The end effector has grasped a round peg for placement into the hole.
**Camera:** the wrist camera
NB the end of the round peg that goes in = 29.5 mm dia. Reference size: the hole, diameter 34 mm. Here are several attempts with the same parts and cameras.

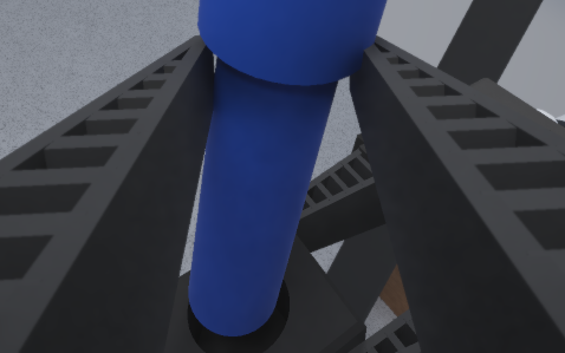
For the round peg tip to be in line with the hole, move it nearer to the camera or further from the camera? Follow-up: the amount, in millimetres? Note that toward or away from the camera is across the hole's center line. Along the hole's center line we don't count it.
nearer, 2.5 mm
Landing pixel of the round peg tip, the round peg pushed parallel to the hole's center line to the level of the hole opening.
[235, 298]

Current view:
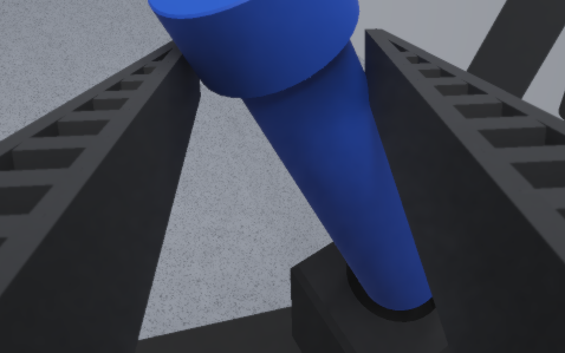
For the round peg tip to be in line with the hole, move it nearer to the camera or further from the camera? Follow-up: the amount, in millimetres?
further, 1.7 mm
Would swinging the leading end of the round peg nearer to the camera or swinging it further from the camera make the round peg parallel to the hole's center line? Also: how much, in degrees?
nearer, 8.6 degrees
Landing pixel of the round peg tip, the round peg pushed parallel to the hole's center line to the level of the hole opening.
[398, 276]

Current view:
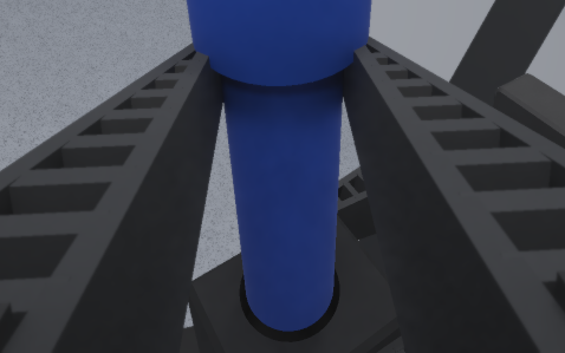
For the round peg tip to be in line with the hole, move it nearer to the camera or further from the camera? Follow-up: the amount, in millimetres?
0.0 mm
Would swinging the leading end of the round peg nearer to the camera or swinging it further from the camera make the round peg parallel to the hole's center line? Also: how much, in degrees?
0.0 degrees
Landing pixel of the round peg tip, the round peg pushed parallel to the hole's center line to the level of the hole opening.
[289, 287]

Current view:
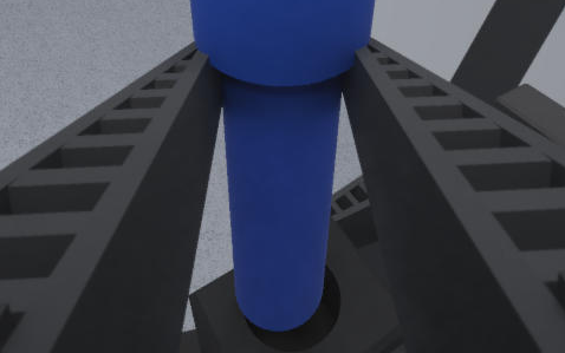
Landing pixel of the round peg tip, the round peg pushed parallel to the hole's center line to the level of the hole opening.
[279, 298]

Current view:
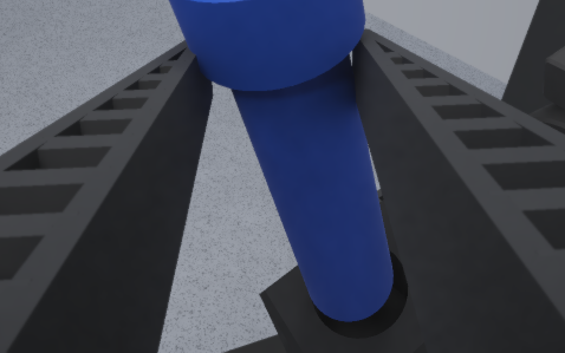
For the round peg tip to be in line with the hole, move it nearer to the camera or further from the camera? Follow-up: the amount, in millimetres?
further, 0.6 mm
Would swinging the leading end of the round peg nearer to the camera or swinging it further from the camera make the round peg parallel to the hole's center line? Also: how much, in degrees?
nearer, 1.0 degrees
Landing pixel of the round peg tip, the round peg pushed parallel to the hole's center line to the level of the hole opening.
[353, 289]

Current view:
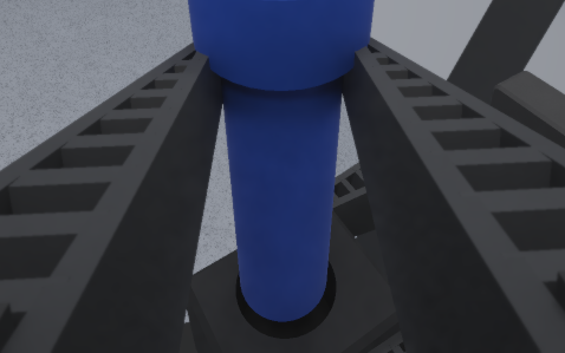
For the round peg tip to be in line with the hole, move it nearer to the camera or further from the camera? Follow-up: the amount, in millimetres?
nearer, 2.7 mm
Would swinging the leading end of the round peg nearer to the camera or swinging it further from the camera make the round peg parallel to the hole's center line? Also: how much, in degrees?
nearer, 1.6 degrees
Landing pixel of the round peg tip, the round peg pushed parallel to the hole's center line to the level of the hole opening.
[283, 276]

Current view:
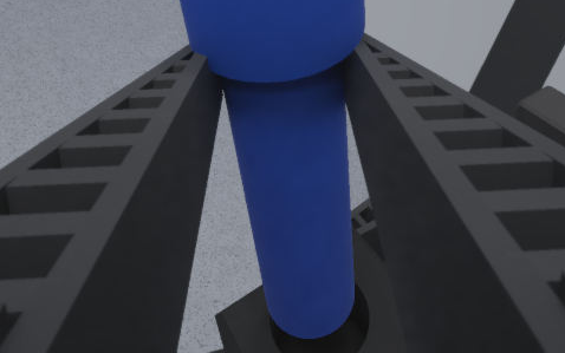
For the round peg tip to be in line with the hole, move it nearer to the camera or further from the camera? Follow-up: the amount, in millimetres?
nearer, 2.0 mm
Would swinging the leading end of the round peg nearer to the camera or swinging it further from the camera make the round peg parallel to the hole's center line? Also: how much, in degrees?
further, 0.5 degrees
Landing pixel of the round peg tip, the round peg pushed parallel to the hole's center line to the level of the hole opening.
[311, 309]

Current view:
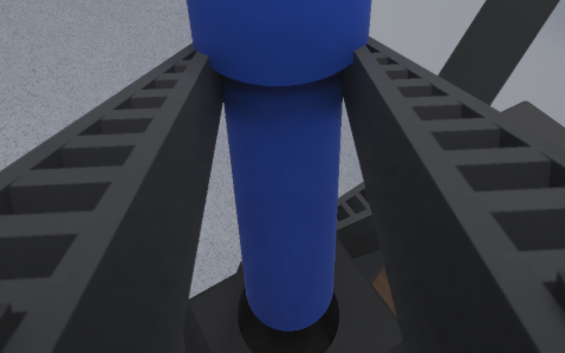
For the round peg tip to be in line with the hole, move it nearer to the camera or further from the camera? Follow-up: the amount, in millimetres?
nearer, 5.5 mm
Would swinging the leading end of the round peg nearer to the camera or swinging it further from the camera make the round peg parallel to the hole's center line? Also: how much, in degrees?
nearer, 0.6 degrees
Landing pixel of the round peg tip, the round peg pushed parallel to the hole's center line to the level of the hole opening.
[288, 294]
